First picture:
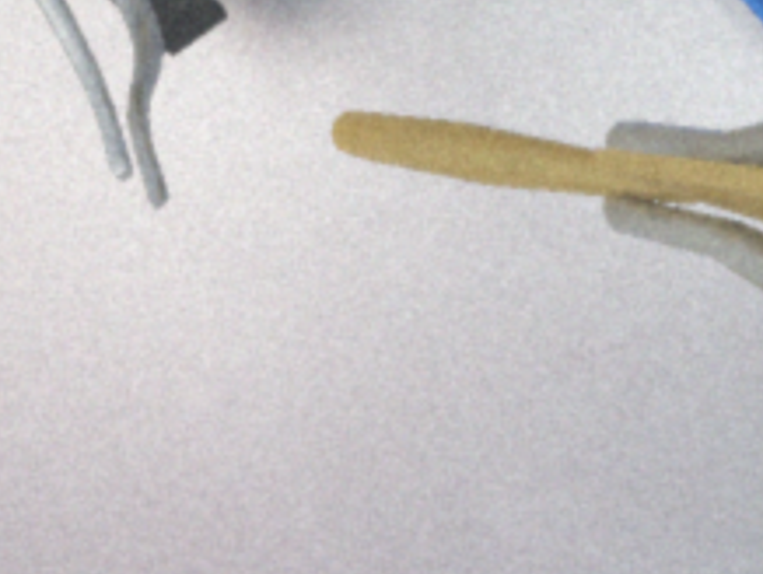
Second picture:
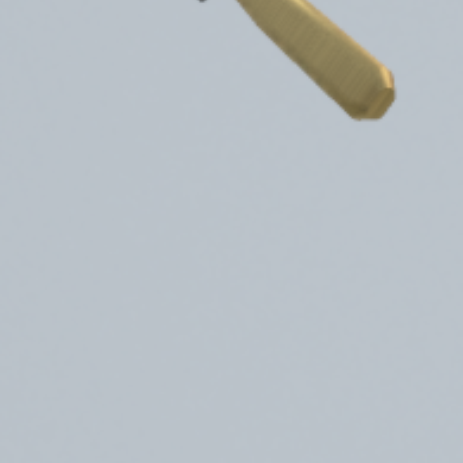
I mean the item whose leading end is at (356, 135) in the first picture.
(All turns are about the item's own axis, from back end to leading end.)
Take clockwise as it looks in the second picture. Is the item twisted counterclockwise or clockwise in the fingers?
counterclockwise
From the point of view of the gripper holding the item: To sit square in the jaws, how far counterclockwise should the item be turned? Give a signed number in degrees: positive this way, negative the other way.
15
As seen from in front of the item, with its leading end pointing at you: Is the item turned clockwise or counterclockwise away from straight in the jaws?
counterclockwise
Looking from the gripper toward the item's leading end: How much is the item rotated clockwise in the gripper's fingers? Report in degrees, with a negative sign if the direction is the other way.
15
